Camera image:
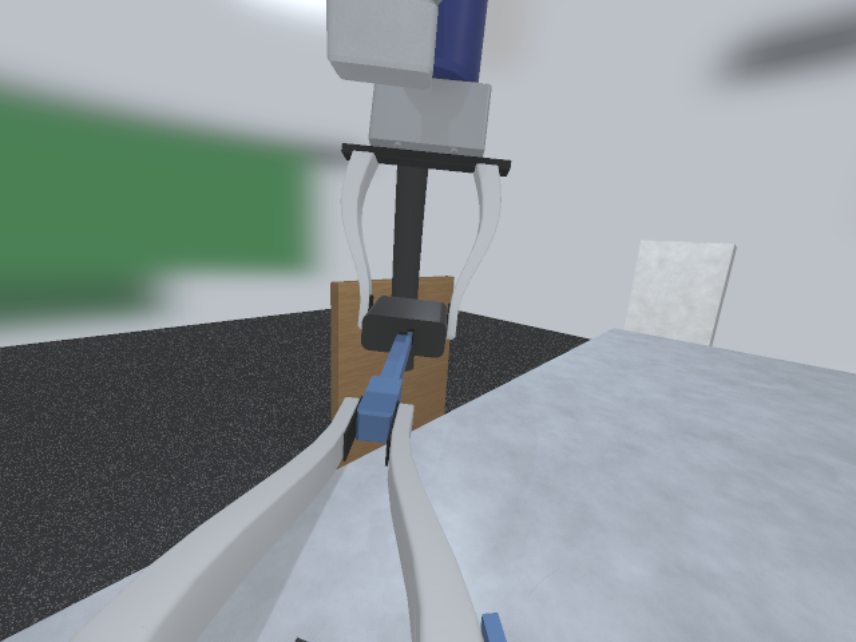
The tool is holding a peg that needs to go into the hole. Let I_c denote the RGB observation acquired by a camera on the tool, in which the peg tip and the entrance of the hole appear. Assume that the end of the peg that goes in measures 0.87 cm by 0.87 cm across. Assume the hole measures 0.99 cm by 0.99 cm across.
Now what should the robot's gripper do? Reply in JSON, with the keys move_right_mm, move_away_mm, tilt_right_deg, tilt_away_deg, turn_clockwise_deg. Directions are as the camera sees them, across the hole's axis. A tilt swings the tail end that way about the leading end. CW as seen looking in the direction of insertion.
{"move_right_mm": 0.0, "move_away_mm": 0.0, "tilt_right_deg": 0, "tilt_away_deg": 0, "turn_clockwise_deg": 0}
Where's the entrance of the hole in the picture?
(404, 336)
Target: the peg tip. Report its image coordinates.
(404, 338)
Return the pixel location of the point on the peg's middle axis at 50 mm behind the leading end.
(390, 379)
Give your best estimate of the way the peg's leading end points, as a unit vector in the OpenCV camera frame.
[0.06, -0.31, 0.95]
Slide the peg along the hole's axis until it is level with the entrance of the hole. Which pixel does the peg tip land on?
(404, 336)
